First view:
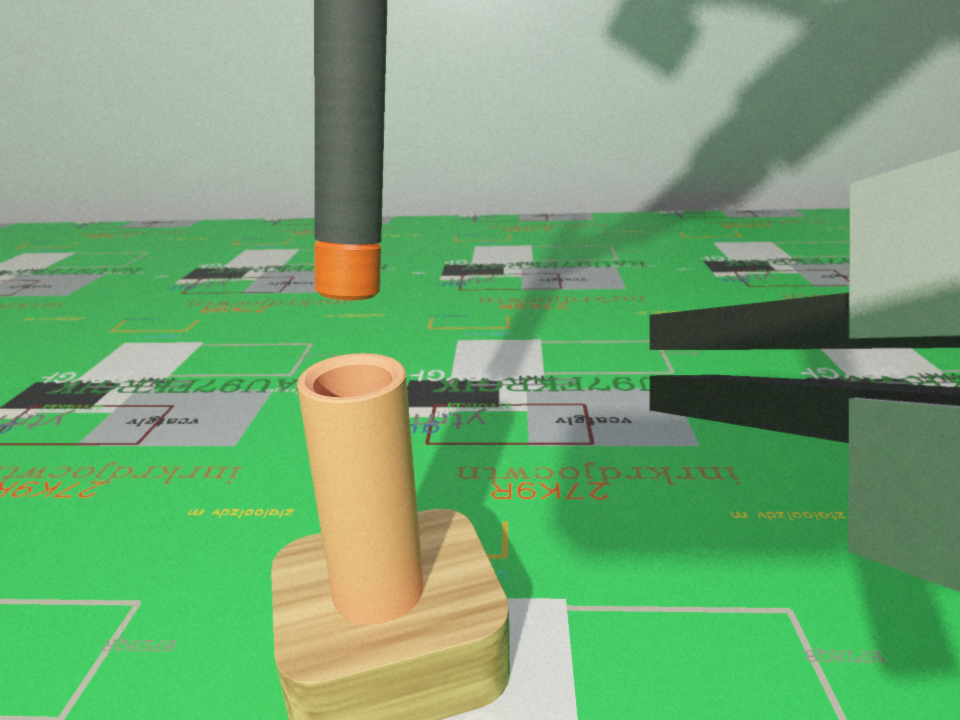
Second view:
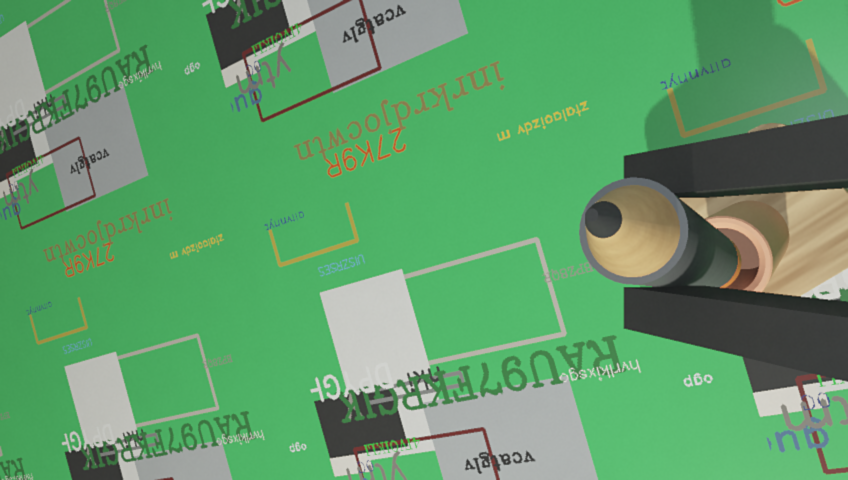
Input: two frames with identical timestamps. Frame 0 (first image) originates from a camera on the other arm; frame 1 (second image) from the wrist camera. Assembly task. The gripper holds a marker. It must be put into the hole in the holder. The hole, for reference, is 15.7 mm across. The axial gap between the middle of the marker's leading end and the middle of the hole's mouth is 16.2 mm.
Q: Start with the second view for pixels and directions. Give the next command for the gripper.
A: Swing the marker's tail end 2.1 degrees left and 10.1 degrees toward the bottom of the picture, pivoting on its leading end. Move the marker 2.2 mm toward the bottom of the picture. Then guide it straight in.
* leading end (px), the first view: (347, 294)
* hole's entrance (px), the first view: (351, 375)
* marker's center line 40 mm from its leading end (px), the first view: (350, 69)
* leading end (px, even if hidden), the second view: (710, 261)
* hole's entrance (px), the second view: (722, 262)
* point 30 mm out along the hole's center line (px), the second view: (700, 282)
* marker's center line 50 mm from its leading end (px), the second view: (676, 248)
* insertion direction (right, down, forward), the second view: [0.47, -0.11, 0.87]
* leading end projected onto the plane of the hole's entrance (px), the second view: (721, 252)
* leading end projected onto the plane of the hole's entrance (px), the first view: (356, 370)
